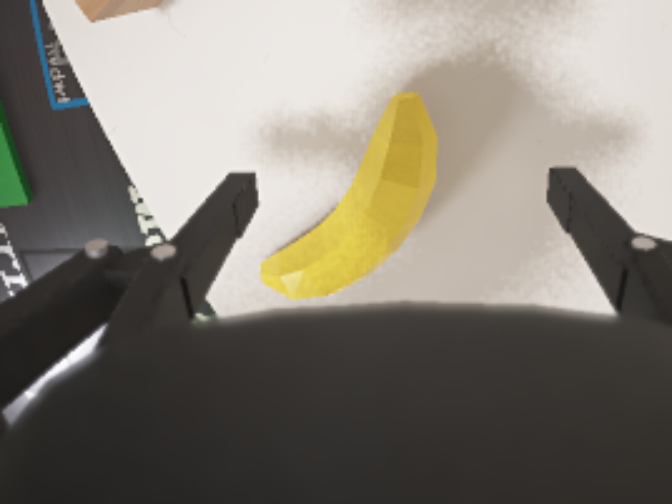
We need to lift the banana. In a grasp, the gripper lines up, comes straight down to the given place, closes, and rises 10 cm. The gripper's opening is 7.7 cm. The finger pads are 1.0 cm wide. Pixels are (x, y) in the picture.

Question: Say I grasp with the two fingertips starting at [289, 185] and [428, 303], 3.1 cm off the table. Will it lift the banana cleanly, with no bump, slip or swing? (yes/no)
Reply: no
